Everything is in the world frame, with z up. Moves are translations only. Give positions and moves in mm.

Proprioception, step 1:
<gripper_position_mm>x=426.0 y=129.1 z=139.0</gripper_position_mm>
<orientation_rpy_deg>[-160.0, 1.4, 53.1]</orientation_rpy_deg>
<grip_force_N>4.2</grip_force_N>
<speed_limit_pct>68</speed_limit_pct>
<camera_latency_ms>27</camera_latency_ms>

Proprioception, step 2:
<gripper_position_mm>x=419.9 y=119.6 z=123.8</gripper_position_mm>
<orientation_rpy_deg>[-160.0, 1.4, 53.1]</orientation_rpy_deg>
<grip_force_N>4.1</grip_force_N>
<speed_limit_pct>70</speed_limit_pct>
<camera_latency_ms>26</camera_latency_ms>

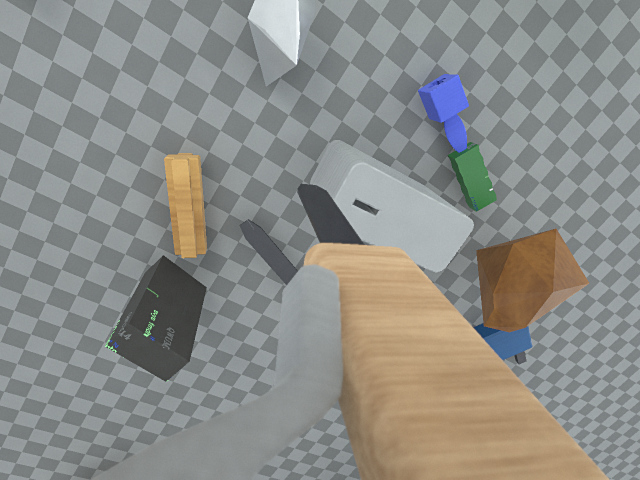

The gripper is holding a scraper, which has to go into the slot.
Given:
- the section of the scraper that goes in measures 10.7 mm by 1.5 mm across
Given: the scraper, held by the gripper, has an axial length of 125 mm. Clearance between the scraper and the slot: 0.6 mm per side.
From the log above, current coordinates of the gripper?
x=419.9 y=119.6 z=123.8
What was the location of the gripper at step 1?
x=426.0 y=129.1 z=139.0
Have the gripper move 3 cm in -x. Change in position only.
x=-30.0 y=0.0 z=0.0
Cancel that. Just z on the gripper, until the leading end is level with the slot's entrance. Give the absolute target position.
x=419.9 y=119.6 z=114.7
